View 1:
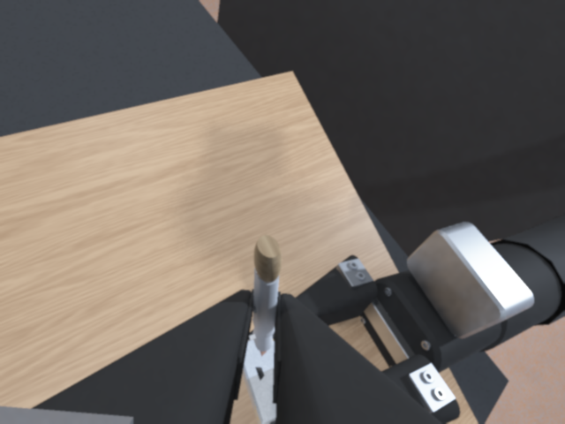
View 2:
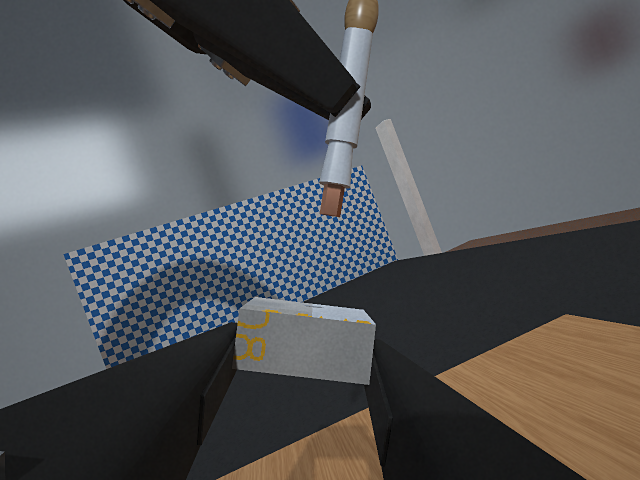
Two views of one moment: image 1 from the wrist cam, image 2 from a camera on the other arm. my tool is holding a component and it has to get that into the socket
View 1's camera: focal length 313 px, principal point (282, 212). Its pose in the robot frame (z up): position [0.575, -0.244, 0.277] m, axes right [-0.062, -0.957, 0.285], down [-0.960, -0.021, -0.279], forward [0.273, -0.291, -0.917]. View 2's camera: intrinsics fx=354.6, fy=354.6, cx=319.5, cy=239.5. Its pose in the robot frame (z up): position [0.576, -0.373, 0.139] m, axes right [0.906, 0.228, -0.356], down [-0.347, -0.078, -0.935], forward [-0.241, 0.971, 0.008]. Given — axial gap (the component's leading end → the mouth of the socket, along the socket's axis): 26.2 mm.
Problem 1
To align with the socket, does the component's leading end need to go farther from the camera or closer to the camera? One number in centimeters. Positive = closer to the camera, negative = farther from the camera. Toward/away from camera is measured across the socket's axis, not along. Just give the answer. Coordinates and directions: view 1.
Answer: 0.16
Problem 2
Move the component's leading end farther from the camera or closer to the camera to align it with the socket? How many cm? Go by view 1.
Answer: 0.16 cm closer
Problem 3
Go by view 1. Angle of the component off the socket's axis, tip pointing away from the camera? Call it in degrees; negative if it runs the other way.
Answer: -2
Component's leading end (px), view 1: (262, 348)
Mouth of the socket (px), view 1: (260, 372)
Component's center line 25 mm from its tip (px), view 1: (263, 319)
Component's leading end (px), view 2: (329, 215)
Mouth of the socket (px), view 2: (313, 306)
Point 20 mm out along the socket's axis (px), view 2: (321, 236)
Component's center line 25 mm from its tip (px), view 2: (343, 130)
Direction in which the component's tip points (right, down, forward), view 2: [-0.16, 0.99, -0.04]
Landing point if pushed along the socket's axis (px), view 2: (318, 307)
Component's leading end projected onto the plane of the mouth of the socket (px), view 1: (259, 368)
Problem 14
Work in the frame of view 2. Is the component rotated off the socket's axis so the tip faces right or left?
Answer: Left
